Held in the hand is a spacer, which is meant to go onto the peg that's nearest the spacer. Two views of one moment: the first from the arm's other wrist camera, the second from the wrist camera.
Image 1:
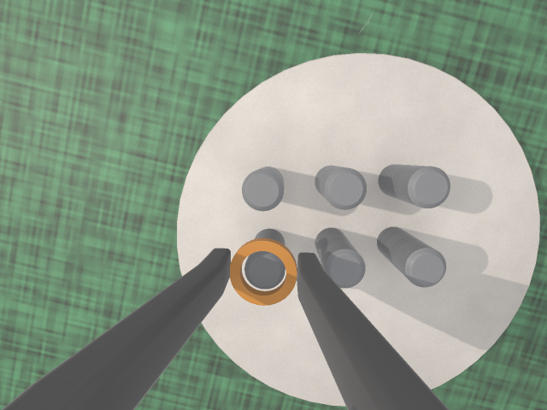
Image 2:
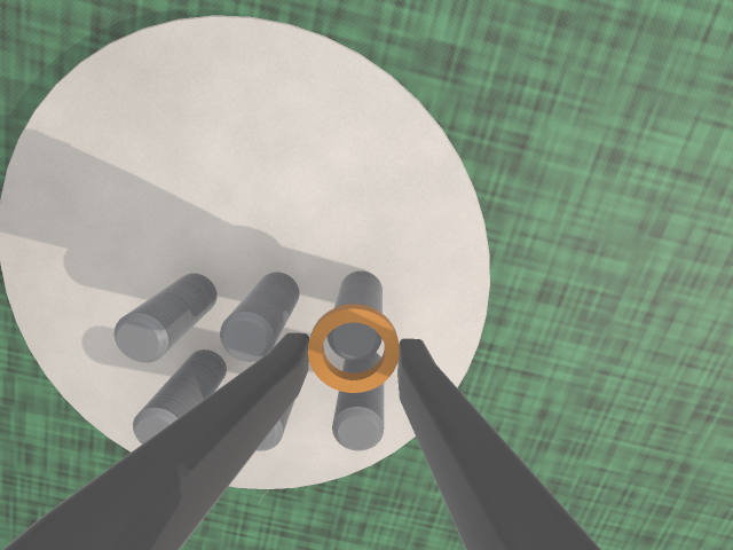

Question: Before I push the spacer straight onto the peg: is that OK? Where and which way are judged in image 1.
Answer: No. Swing the spacer's back end 2° to the right, pivoting on its leading end. Shift the spacer 1 mm further from the camera. Then push it straight on.
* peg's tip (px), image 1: (264, 271)
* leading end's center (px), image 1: (264, 269)
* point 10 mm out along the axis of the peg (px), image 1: (263, 280)
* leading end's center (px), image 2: (354, 345)
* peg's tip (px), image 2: (354, 338)
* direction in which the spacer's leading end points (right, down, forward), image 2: [-0.02, -0.27, 0.96]
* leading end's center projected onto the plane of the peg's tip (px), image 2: (354, 343)
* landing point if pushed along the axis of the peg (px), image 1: (264, 268)
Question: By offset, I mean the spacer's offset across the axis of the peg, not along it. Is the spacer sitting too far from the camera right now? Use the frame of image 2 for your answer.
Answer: Yes
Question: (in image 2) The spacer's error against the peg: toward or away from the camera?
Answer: Away
